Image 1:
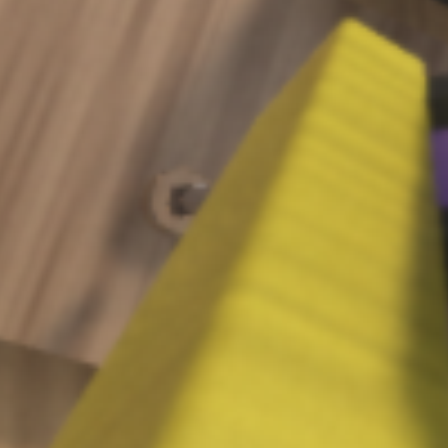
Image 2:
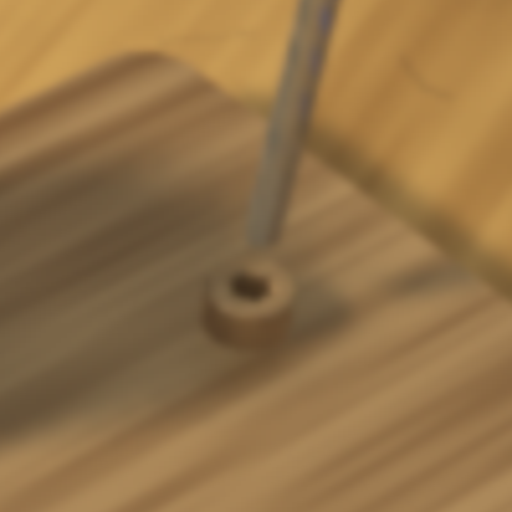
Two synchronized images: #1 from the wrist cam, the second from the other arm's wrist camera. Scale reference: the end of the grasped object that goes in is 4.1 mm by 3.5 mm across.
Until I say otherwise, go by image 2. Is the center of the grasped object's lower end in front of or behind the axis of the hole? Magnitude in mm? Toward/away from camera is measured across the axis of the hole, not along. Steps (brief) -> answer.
Image 2: tip at x=261, y=238, hole at x=251, y=284
Image 1: tip at x=194, y=199, hole at x=183, y=201
Let g be the gap along the axis, d the offset away from image 2's camera, and s the offset to the right in image 2
s ≈ 0.1 mm
In image 2 it looks 4.8 mm out along the axis: 0.76 g + 0.65 d = 4.8
In image 1 it looks 0.0 mm across the axis (down is positive): 0.98 d + 0.19 s = 0.0
Solving: g = 6.3 mm, d = 0.0 mm
Answer: 0.0 mm

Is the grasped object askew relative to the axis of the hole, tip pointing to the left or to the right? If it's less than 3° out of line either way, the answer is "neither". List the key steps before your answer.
Tip at x=261, y=238
20 mm back along its center line: x=301, y=76
If it were straight, that would be at x=293, y=81
The difference has a component of 6.3 px to the right
At about 10.15 px/mm, that's 6.3 / 10.15 = 0.6 mm
Its rear end leans asin(0.6 / 20) = 2° that way, so its tip points to the left
Answer: neither

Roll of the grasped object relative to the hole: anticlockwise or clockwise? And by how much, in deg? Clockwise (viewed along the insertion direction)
Unclear from this view: probably between 38° clockwise and 1° clockwise. I'd look again from closer, or from another side.

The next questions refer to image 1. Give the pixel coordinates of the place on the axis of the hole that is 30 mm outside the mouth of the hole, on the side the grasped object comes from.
x=245, y=191

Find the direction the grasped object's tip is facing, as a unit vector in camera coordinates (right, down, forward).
[-0.47, 0.07, 0.88]

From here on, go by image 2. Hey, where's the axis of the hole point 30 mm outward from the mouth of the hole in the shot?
x=299, y=50

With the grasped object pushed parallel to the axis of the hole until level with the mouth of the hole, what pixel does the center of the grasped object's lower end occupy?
x=251, y=285

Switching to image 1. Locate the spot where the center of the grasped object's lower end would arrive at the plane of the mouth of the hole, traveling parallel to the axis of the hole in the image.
x=182, y=201
